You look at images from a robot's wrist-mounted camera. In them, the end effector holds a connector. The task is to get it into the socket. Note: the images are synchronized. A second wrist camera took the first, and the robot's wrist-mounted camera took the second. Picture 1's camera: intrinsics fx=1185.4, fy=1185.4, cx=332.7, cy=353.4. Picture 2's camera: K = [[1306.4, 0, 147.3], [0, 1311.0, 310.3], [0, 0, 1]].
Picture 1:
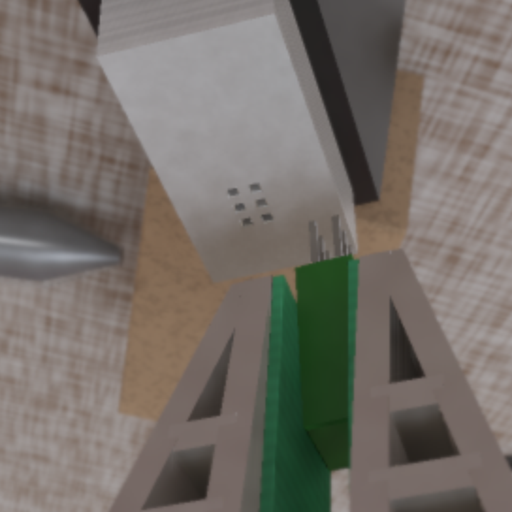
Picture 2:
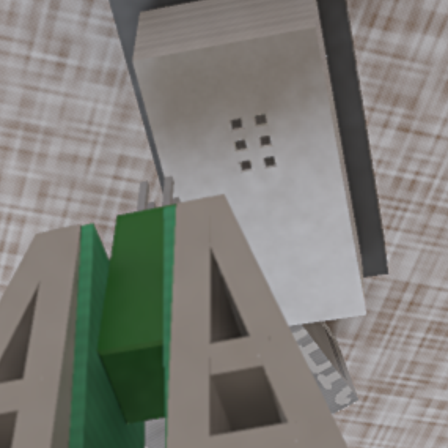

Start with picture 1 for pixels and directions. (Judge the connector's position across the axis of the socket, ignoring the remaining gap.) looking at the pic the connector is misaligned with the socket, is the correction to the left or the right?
to the left

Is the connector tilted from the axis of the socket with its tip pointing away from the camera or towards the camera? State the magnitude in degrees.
0 degrees

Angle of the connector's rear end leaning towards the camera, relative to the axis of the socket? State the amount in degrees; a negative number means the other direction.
0

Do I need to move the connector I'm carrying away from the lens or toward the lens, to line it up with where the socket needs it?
I need to move it away from the lens.

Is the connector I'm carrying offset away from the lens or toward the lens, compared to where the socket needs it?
It's offset toward the lens.

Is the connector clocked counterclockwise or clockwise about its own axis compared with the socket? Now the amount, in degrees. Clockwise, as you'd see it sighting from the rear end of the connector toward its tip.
2 degrees counterclockwise

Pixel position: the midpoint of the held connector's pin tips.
(330, 235)

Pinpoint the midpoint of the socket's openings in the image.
(250, 205)

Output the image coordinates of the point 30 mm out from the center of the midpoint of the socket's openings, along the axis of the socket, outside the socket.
(255, 427)

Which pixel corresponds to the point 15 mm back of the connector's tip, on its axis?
(339, 346)

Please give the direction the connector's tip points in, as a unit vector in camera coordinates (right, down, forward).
[-0.06, -0.80, 0.59]

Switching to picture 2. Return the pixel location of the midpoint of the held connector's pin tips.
(164, 202)

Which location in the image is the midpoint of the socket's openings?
(253, 143)

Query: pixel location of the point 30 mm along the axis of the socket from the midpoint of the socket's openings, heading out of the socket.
(251, 332)

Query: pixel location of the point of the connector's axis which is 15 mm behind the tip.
(154, 296)

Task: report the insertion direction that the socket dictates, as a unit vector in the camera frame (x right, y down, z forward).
[0.07, -0.63, 0.77]

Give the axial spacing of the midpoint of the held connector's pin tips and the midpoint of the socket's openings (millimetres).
7.5

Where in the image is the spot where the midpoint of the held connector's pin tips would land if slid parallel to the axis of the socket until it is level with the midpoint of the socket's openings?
(168, 162)

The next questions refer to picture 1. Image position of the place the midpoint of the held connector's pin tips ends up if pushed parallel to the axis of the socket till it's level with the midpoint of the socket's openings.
(327, 186)

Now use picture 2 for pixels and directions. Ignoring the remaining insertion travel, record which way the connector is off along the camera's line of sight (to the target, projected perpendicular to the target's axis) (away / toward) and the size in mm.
Away, 2.8 mm

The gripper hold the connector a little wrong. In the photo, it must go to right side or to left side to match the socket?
Right side

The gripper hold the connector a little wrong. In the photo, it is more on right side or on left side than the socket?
Left side

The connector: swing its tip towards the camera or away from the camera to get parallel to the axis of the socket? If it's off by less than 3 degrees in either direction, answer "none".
none
